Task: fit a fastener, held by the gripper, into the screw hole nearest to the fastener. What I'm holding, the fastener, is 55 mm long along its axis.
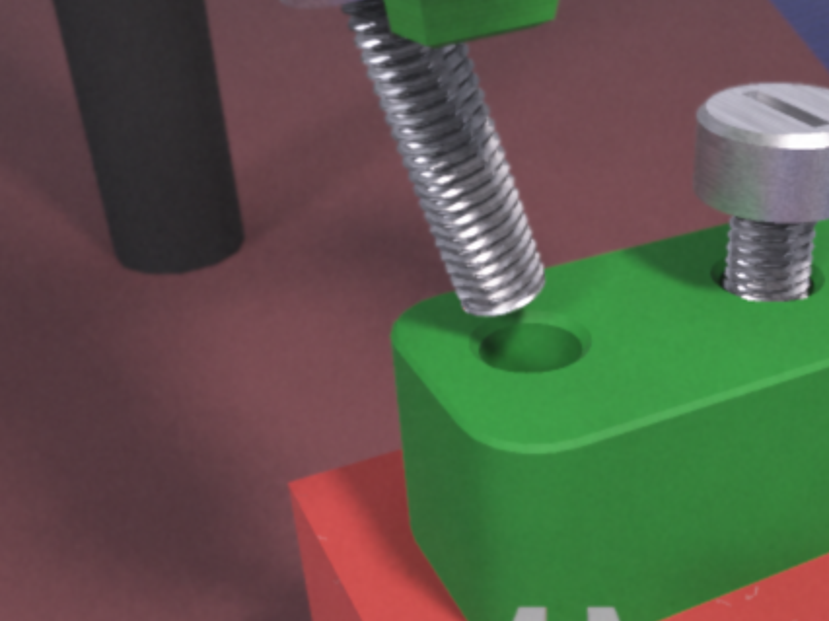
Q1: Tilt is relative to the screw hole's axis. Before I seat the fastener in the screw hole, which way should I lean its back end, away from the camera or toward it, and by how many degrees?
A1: Away from the camera, by 5 degrees.
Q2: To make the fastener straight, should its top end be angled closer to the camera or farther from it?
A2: It should be angled farther from the camera.
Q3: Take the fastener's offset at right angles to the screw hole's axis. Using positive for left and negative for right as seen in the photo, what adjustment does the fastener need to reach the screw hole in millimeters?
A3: -3 mm
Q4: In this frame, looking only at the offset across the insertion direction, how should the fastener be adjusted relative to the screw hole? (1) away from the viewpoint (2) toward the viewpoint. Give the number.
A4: 2
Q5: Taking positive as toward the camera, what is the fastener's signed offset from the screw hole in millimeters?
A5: -4 mm
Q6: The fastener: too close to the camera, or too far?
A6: Too far
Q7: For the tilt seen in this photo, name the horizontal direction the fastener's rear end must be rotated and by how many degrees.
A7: Right, 16°
